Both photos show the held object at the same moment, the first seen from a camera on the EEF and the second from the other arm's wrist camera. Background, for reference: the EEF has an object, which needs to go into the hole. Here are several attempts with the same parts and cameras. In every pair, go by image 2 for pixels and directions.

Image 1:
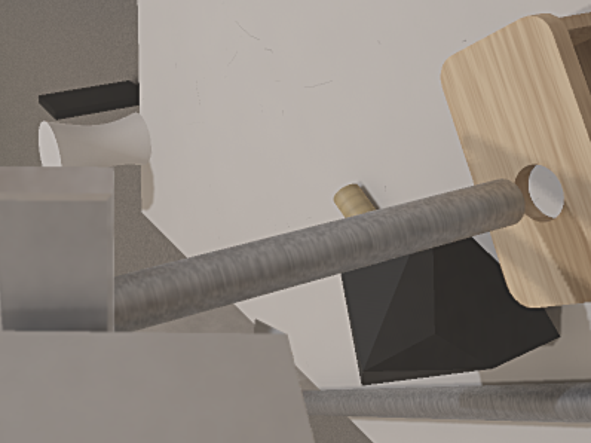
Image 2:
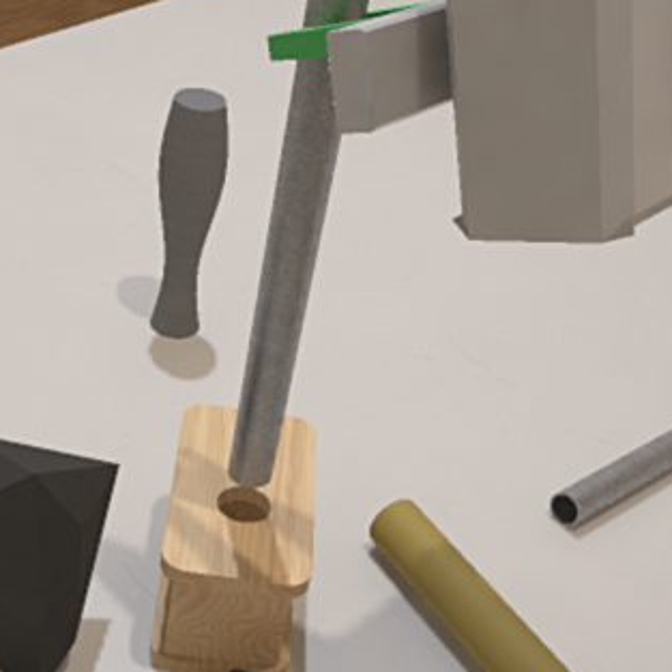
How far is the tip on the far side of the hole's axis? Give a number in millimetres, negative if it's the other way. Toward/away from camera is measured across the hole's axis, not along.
0

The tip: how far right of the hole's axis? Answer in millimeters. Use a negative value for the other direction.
0

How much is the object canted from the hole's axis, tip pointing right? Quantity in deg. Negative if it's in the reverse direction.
0
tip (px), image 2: [249, 473]
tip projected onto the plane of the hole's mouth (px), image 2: [244, 504]
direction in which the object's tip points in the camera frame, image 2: [-0.11, 0.69, 0.71]

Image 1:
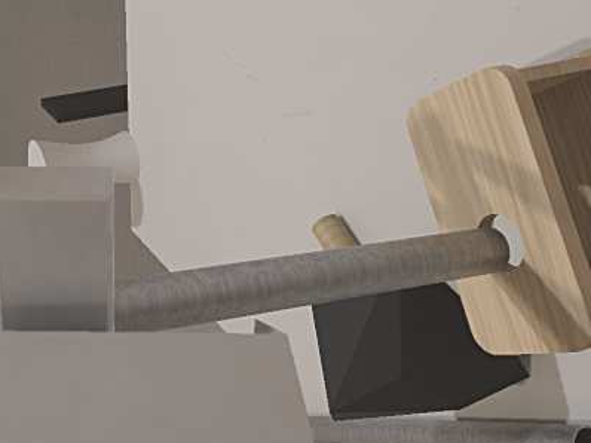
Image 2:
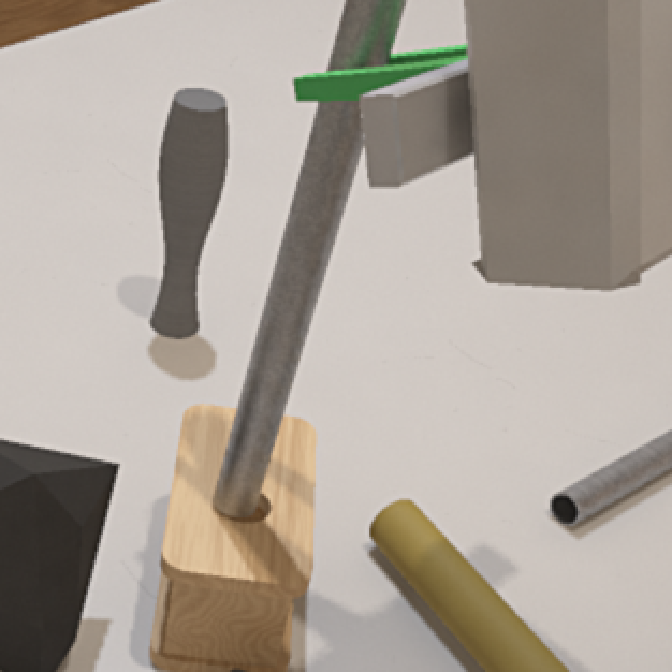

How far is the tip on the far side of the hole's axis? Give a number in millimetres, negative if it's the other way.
-1

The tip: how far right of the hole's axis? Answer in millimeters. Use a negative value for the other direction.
-2

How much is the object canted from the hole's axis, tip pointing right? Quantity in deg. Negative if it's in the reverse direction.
-5
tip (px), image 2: [234, 503]
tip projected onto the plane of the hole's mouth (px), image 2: [233, 506]
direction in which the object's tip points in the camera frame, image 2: [-0.20, 0.74, 0.64]

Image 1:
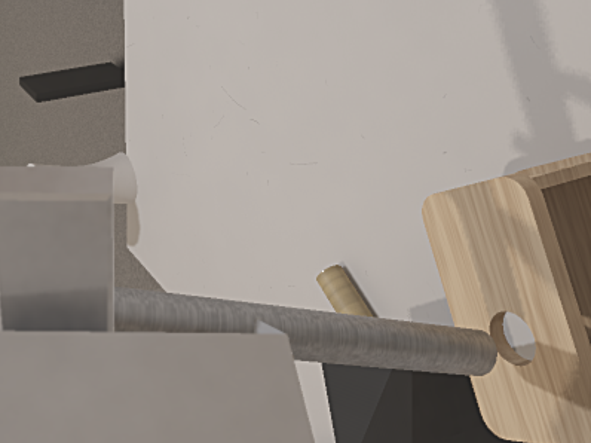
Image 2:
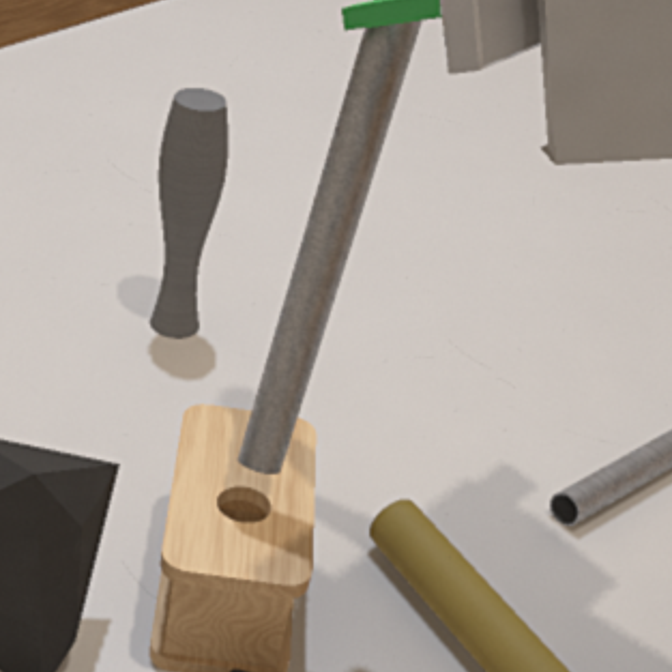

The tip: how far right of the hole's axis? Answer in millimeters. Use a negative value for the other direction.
2

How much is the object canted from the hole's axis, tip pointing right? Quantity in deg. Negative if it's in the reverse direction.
-6
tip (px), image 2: [259, 465]
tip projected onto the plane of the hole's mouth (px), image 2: [251, 505]
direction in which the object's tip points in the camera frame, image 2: [-0.25, 0.87, 0.43]
